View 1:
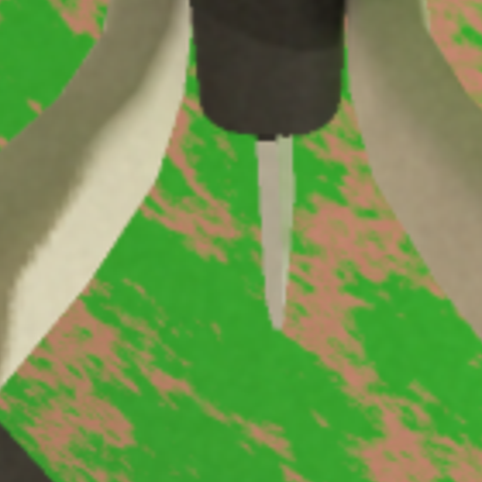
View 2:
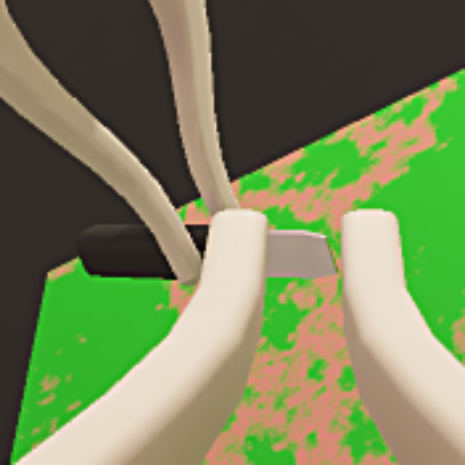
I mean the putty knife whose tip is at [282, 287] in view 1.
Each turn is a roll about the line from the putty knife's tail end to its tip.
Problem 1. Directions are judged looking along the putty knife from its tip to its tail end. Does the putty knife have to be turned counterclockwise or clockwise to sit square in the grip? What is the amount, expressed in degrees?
Clockwise, 5 degrees
